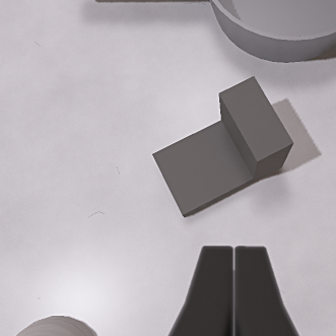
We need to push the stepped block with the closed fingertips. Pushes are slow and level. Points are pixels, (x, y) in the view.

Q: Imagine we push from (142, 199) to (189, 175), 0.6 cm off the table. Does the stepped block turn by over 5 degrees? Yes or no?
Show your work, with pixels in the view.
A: In the view, it goes mostly right.
The center of mass is at (234, 146). Projected to the push's height, it's at (234, 153).
The push's line passes through the center of mass.
Pushing right, through the center of mass, slides it with almost no turn.
Answer: No
